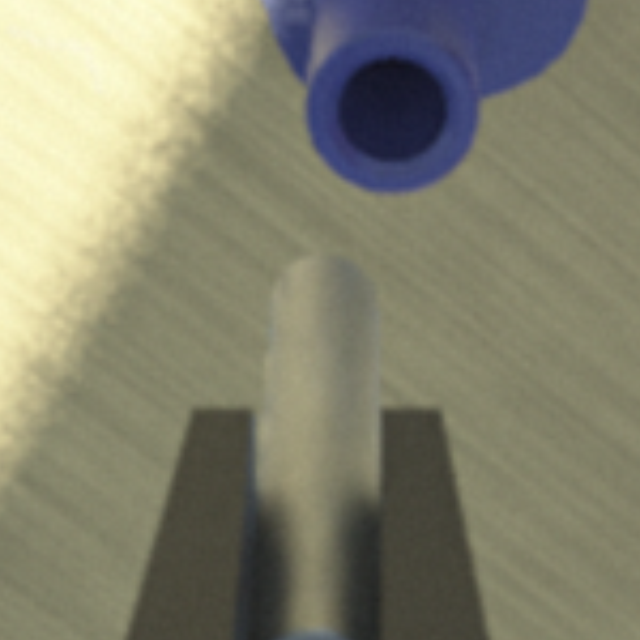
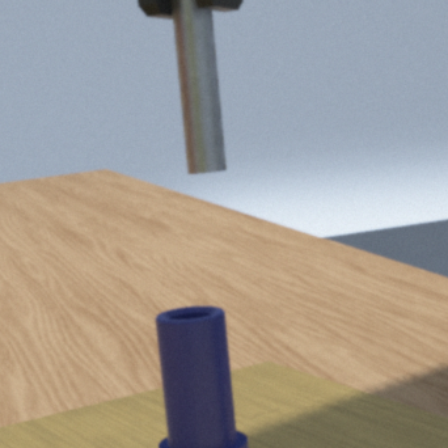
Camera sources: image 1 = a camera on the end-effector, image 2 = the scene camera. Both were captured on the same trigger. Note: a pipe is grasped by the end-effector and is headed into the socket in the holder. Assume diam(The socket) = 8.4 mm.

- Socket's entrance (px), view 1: [392, 113]
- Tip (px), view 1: [325, 303]
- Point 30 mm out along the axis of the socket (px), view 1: [389, 261]
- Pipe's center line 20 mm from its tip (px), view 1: [320, 444]
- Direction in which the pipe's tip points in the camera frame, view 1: [0.00, -0.48, 0.88]
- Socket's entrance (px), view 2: [189, 313]
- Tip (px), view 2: [207, 172]
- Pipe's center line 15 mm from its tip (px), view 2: [199, 89]
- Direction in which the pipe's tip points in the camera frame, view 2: [0.11, 0.98, 0.15]
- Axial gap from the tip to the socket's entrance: 25.6 mm
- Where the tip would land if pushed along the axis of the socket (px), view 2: [220, 306]
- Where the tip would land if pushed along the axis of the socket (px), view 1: [335, 174]

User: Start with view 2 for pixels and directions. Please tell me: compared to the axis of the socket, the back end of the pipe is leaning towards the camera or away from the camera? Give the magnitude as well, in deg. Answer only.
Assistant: 3° away

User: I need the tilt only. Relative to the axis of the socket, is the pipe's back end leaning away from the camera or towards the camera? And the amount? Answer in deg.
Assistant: 3° away

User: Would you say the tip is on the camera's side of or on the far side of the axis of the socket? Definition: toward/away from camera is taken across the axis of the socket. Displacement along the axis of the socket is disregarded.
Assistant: Far side

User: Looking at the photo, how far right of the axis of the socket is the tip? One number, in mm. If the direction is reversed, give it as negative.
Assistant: +5.7

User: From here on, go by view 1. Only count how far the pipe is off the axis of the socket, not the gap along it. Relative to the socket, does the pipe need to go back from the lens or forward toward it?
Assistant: Forward toward the lens, 5.0 mm.

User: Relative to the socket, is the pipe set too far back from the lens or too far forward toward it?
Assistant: Too far back from the lens, 5.0 mm.
